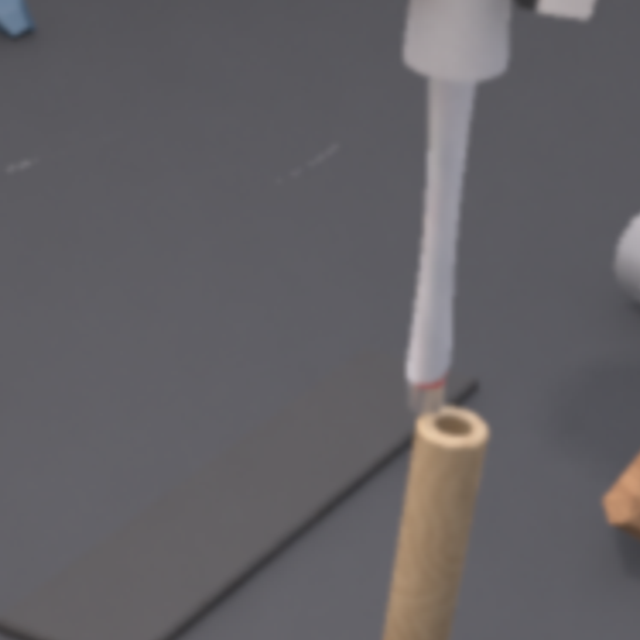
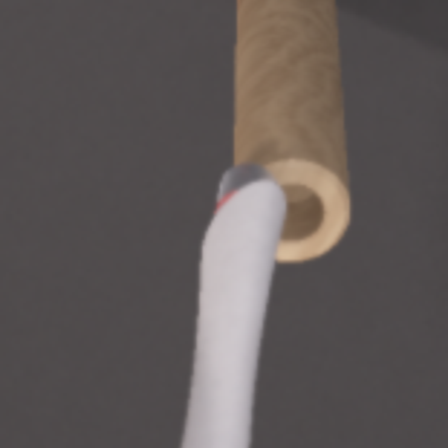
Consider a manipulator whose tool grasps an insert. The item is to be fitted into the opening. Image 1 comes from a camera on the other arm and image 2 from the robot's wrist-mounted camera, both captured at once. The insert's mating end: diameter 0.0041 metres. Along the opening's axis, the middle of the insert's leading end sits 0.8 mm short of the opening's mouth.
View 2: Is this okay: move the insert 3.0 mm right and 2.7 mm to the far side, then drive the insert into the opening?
No. Tilt the insert's back end 4 degrees right, pivoting on its tip. Then make that move, and guide it straight in.
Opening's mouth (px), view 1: (453, 425)
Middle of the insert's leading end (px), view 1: (425, 406)
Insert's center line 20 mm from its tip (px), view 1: (438, 251)
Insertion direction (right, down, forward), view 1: [-0.14, 0.77, 0.62]
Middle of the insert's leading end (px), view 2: (249, 187)
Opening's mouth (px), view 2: (291, 215)
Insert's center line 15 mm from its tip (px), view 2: (232, 314)
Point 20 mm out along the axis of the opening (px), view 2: (296, 384)
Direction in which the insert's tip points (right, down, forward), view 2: [0.09, -0.71, 0.70]
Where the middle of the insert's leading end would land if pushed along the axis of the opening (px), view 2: (249, 181)
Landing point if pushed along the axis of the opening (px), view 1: (424, 411)
